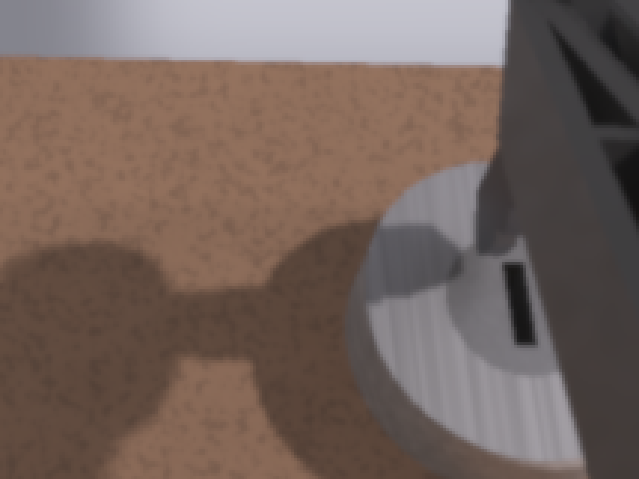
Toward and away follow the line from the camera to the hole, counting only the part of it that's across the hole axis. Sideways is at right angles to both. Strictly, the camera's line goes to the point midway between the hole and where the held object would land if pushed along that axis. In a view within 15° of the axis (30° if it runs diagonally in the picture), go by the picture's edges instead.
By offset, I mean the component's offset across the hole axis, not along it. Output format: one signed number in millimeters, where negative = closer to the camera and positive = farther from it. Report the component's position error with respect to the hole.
1.8
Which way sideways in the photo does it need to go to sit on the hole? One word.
right
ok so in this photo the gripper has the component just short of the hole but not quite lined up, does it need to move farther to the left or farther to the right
farther to the right
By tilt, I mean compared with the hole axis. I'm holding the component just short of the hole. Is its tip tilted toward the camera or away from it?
Toward the camera.
